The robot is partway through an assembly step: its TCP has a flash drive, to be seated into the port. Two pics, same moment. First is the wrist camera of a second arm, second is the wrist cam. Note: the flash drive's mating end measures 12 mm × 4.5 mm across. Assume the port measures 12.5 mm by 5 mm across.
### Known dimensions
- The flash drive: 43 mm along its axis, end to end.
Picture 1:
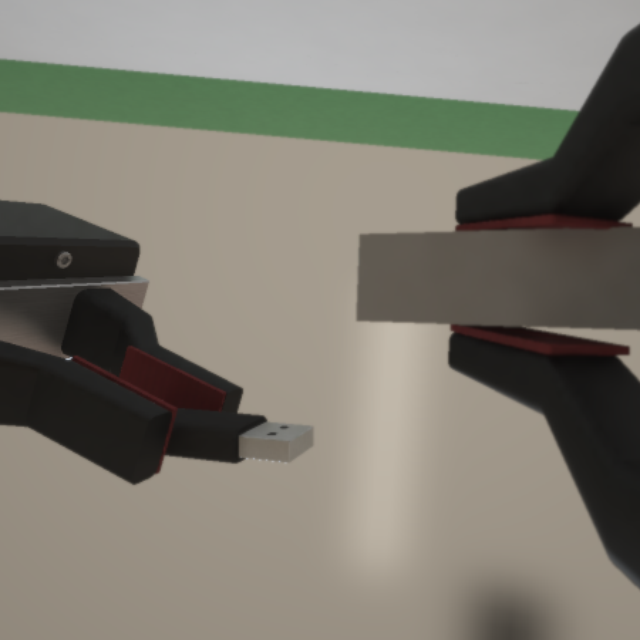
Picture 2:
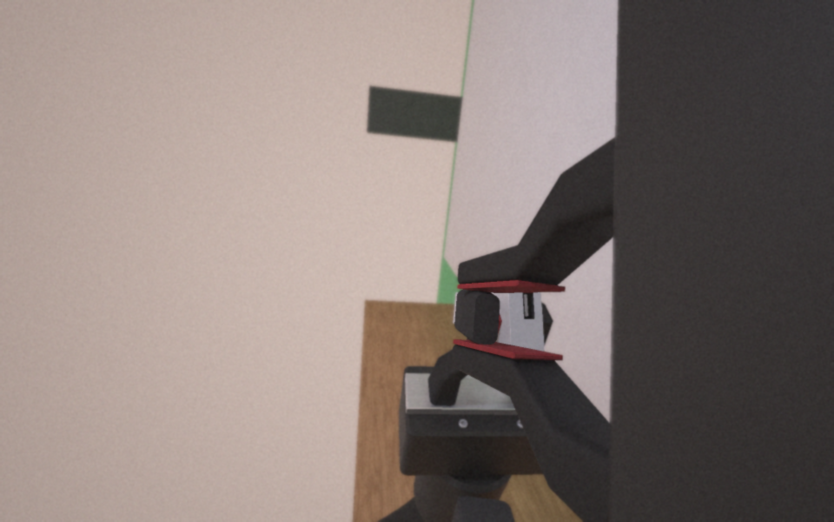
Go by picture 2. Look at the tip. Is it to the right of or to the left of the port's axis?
left
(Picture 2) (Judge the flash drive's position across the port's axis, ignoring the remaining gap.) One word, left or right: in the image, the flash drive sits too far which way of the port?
left
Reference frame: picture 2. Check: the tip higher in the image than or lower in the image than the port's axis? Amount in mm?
lower, 1 mm
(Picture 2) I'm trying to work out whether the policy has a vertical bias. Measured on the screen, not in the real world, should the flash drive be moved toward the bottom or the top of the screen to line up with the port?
Top
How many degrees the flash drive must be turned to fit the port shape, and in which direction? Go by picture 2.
6.2° counterclockwise
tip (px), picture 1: [302, 443]
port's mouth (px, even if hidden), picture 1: [404, 279]
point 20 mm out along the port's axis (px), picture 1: [319, 278]
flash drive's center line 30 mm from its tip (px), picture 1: [182, 431]
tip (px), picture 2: [459, 308]
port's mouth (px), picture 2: [528, 305]
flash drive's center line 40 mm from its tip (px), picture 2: [484, 318]
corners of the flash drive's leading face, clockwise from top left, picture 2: [455, 292], [466, 293], [464, 324], [452, 323]
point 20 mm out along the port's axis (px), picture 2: [546, 304]
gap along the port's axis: 22 mm
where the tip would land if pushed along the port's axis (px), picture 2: [451, 308]
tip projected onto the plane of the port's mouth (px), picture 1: [398, 454]
